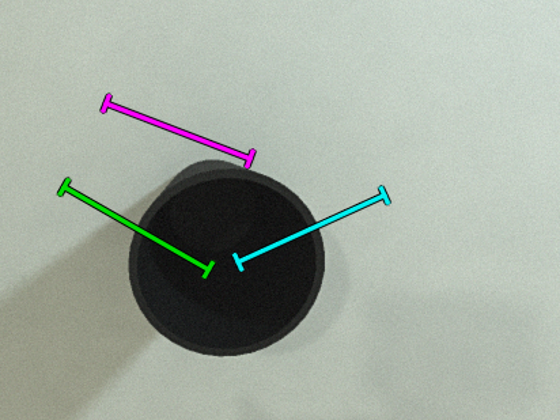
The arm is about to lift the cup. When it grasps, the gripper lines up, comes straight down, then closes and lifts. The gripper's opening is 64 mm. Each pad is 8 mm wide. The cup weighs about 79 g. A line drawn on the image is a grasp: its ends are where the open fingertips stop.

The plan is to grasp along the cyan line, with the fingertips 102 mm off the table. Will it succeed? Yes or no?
Yes
